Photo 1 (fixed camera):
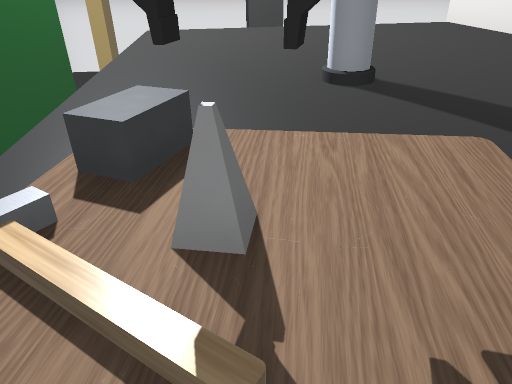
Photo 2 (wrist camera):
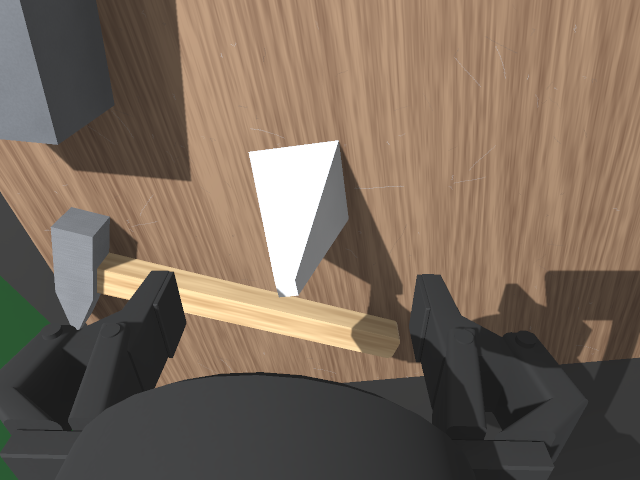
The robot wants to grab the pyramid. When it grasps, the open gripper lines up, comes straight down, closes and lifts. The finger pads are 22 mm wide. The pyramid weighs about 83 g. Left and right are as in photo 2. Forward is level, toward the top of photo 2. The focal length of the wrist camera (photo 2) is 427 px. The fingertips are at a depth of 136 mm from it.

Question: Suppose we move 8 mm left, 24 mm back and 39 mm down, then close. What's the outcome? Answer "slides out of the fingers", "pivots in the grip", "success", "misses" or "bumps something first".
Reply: success

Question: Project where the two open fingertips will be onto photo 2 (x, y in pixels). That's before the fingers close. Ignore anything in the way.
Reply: [199, 279] and [372, 281]
